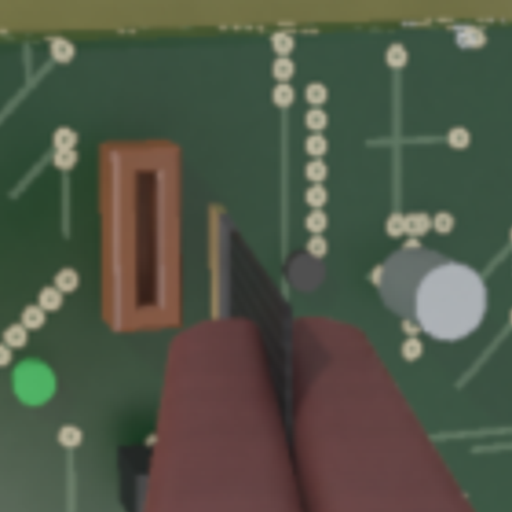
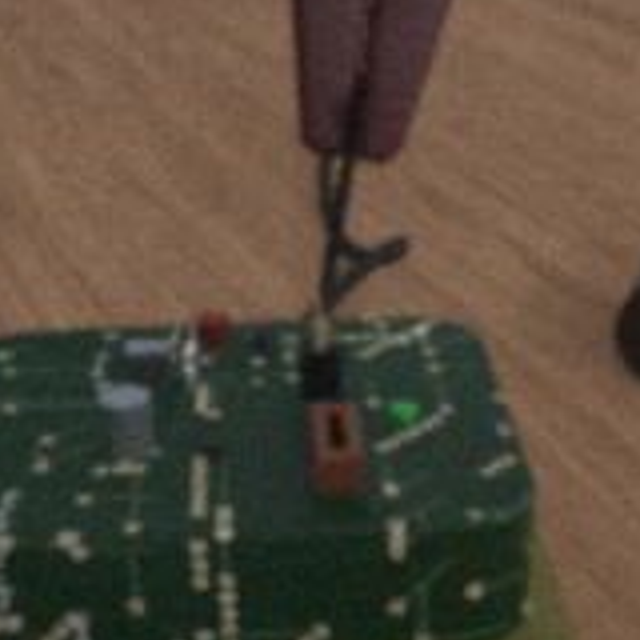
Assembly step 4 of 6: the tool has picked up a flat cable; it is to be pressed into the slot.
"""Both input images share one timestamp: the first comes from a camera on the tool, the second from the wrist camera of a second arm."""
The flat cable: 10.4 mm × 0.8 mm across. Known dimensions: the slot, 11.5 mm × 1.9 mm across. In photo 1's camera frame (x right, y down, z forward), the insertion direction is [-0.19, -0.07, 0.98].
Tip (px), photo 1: [216, 271]
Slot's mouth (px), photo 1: [149, 240]
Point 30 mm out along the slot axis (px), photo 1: [270, 336]
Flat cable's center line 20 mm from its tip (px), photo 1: [258, 348]
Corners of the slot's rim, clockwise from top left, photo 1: [137, 173], [159, 172], [160, 306], [139, 307]
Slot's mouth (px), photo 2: [335, 428]
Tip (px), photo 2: [318, 333]
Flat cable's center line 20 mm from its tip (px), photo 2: [346, 172]
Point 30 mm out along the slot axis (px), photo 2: [331, 194]
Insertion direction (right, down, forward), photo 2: [0.03, 0.87, 0.48]
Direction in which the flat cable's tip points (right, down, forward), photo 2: [-0.15, 0.87, 0.47]
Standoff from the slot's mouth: 13 mm
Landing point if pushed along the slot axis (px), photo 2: [320, 429]
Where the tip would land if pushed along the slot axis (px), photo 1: [170, 237]
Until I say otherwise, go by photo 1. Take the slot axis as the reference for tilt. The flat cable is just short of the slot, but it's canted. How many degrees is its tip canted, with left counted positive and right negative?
-10°
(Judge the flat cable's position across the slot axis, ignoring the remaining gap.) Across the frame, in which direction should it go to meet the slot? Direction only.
left
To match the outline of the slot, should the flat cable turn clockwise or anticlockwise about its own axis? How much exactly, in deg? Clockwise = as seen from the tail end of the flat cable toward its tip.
0°
